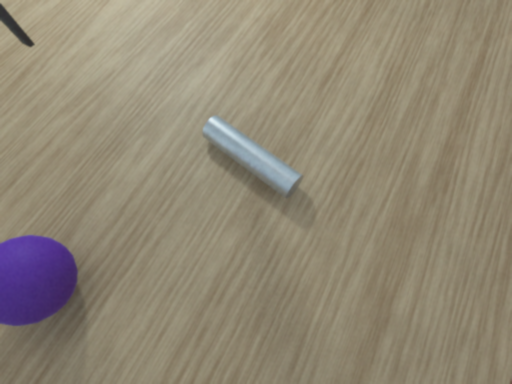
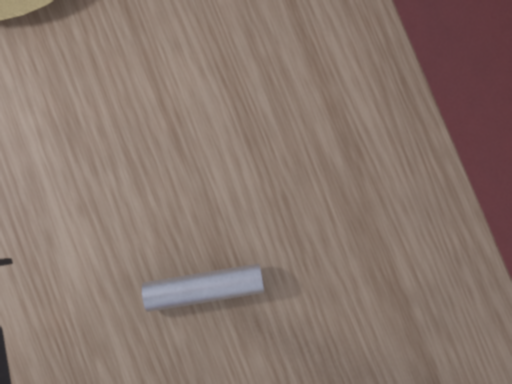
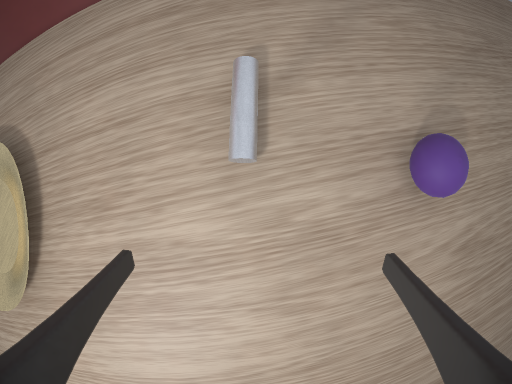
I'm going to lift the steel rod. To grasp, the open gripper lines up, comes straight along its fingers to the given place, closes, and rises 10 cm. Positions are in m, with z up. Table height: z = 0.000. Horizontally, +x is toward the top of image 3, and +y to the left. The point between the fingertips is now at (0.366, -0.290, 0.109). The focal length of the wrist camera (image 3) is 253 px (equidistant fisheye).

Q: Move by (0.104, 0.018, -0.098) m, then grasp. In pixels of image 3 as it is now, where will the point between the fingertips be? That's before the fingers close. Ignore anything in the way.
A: (236, 106)

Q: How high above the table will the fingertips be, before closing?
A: 0.011 m

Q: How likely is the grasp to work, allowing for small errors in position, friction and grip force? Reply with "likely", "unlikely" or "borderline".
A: likely

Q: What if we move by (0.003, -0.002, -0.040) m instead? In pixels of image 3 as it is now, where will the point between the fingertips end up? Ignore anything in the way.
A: (262, 243)

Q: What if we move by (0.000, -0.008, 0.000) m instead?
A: (278, 266)

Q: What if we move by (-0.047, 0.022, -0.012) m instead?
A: (212, 349)
